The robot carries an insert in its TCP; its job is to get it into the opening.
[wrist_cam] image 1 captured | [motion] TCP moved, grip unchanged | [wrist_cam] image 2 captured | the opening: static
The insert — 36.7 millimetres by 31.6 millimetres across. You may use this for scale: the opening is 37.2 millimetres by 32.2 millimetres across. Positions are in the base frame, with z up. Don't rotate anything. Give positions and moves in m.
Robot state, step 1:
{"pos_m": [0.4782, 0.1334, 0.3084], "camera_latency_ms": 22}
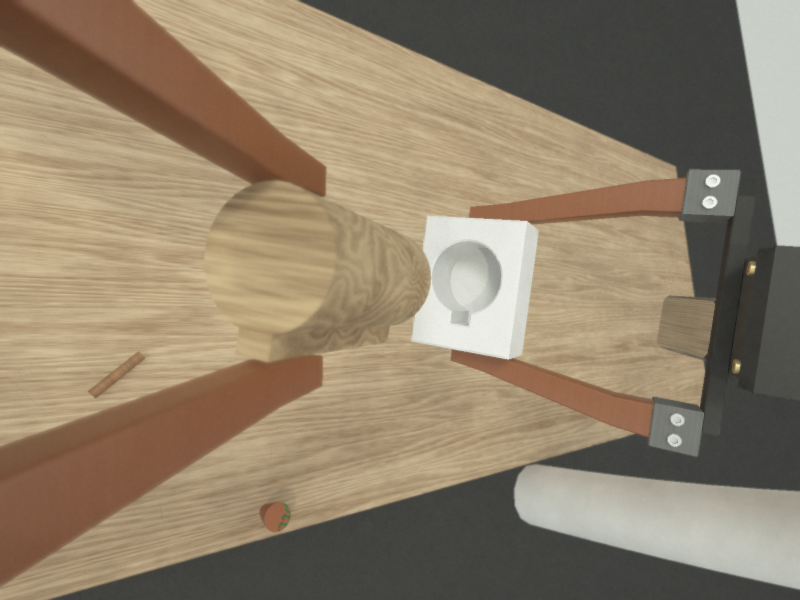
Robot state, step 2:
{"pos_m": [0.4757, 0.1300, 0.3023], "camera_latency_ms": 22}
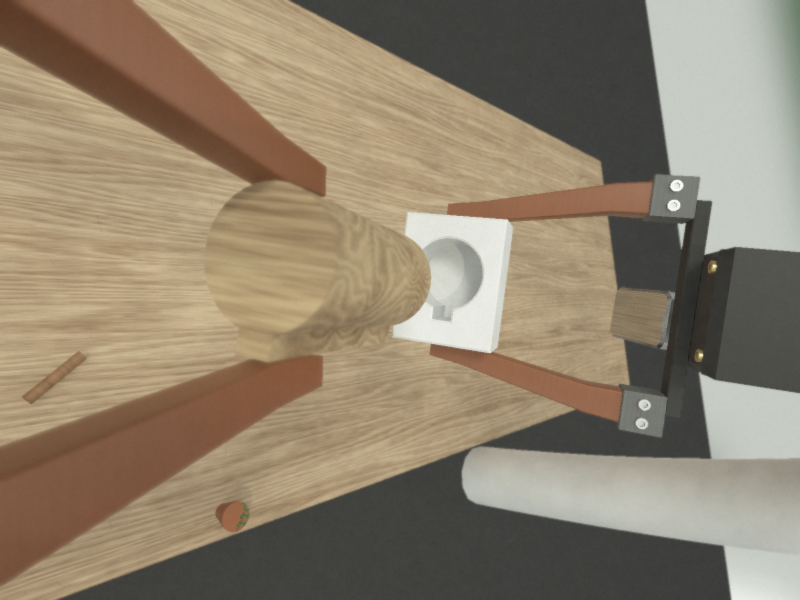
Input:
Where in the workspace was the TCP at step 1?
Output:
[0.4782, 0.1334, 0.3084]
